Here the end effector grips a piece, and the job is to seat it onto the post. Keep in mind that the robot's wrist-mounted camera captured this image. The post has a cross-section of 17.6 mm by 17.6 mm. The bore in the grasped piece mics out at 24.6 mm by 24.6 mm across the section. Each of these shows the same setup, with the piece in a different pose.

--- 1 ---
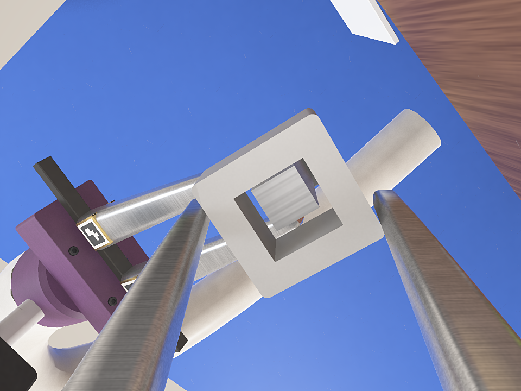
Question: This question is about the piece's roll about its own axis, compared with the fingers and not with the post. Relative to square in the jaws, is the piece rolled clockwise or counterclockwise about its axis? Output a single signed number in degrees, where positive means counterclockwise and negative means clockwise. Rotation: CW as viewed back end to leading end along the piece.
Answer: 28.2

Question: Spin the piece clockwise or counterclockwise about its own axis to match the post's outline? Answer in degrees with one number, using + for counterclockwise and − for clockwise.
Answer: 0.0

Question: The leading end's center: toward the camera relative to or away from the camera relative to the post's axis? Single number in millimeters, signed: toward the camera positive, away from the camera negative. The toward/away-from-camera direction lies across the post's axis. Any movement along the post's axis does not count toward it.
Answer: 2
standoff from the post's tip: 1 mm

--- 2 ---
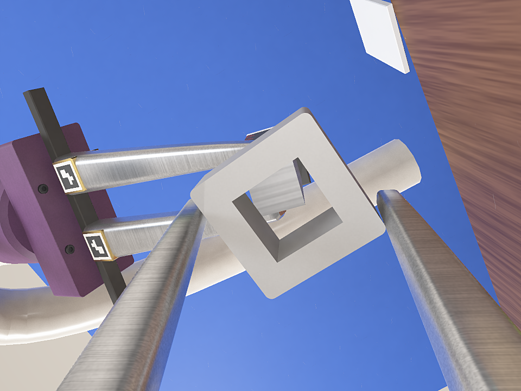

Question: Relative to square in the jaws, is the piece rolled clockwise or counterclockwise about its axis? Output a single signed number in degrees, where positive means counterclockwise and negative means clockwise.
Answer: 31.8

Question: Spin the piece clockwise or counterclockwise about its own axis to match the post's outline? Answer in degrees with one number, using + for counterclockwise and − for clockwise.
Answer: -18.6

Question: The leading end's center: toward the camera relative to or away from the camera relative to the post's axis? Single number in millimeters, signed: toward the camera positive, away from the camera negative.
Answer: -2
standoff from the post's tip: 1 mm
